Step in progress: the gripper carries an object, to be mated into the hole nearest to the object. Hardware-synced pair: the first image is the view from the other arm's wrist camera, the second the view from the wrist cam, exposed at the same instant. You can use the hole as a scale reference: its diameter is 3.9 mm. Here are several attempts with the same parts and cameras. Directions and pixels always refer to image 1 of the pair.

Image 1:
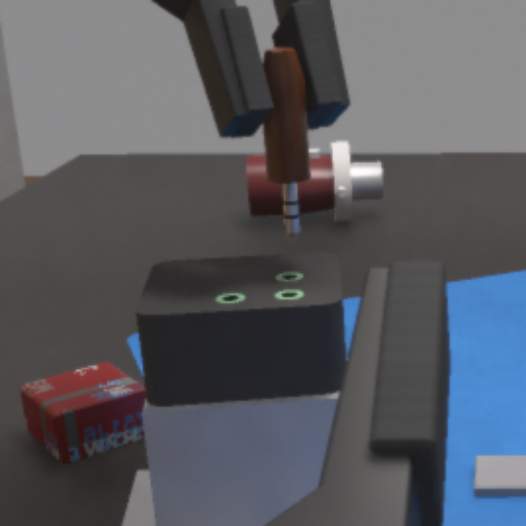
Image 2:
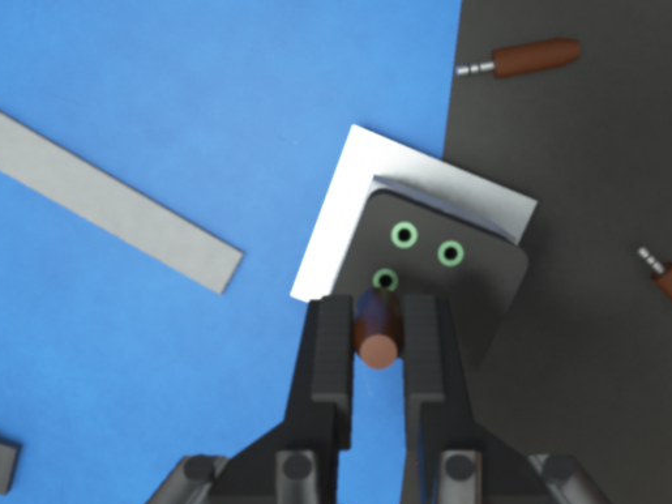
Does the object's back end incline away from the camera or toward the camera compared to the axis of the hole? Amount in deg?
0°
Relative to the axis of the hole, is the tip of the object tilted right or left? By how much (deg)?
0°
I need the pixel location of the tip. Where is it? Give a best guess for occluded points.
[292, 233]
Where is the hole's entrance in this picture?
[289, 276]

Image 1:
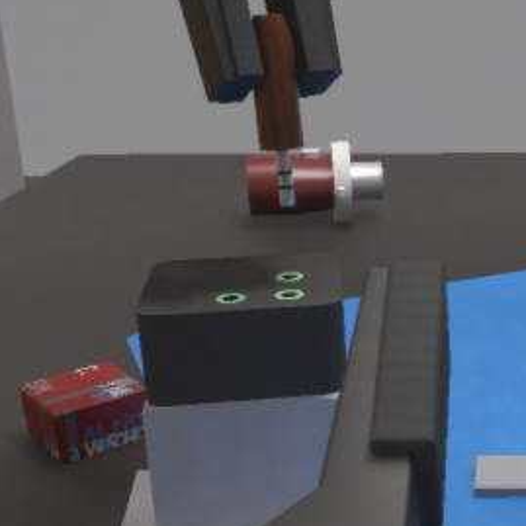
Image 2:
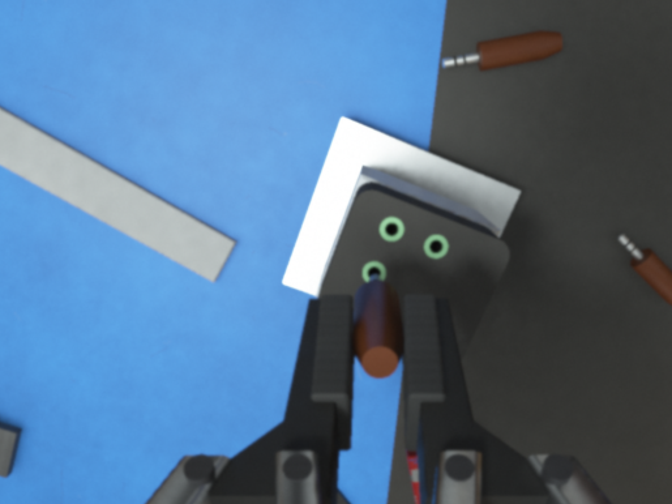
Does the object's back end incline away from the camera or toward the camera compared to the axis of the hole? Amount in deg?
5° away
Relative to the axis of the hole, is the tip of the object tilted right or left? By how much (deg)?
2° right
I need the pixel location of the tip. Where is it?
[288, 206]
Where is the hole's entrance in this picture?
[289, 276]

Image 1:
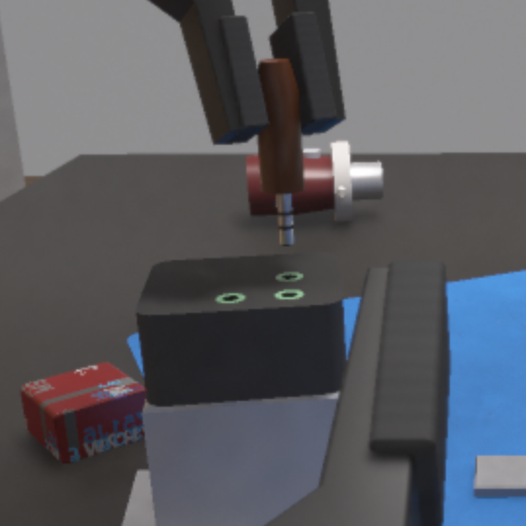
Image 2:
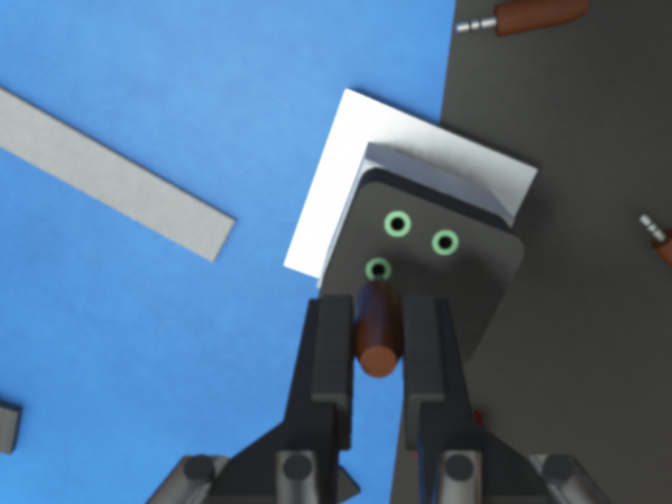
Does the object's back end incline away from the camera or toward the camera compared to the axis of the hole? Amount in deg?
0°
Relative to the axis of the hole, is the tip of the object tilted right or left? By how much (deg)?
0°
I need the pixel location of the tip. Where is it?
[287, 244]
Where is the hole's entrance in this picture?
[289, 276]

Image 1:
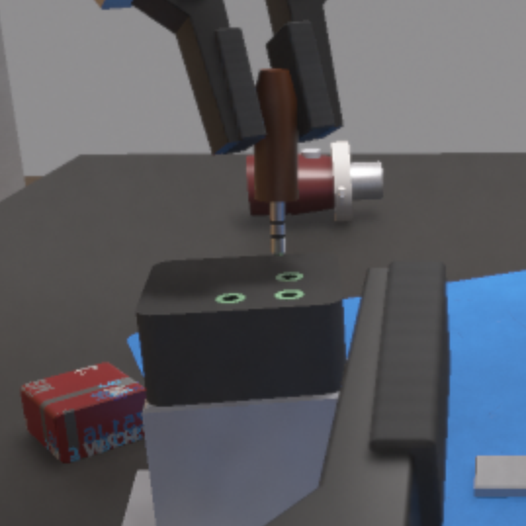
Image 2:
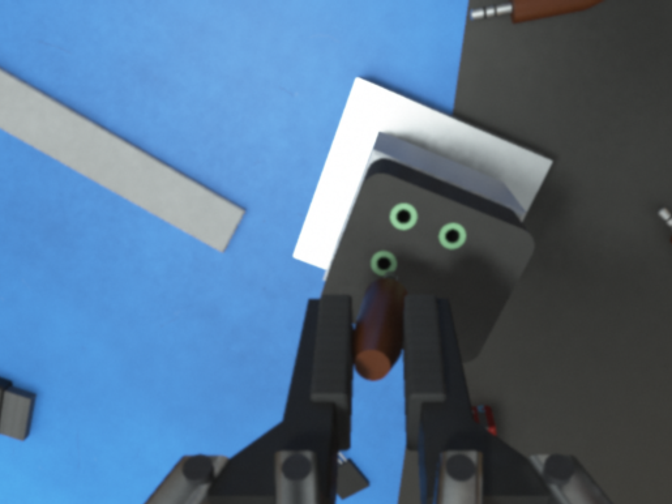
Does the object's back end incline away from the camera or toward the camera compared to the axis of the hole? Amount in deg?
3° away
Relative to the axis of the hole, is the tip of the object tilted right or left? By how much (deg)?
3° left
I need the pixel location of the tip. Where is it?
[278, 254]
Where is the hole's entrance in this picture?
[289, 276]
